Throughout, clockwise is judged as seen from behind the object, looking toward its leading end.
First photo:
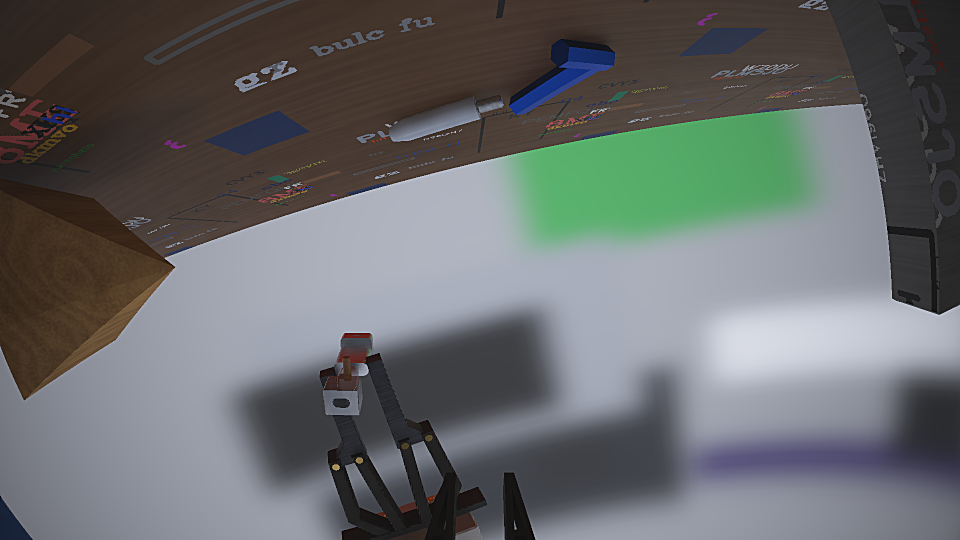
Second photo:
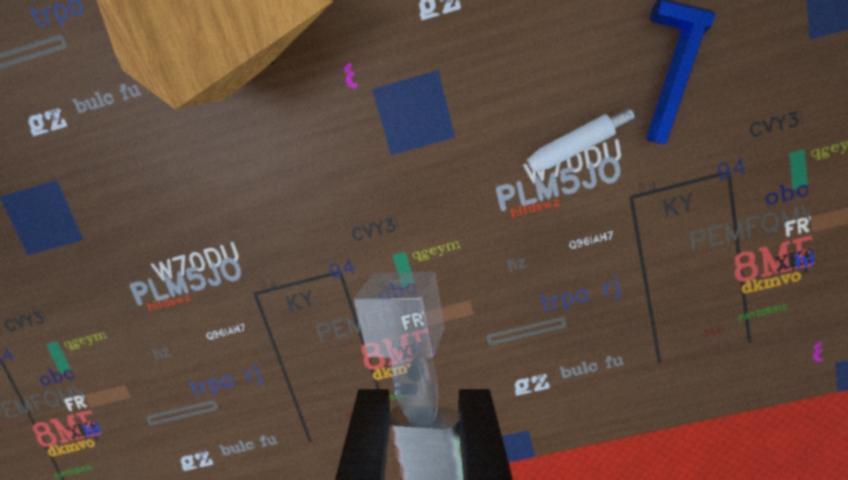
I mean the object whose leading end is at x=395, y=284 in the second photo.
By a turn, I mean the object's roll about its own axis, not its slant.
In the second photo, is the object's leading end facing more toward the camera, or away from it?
Toward

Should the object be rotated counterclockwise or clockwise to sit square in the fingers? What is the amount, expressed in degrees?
Clockwise, 15°
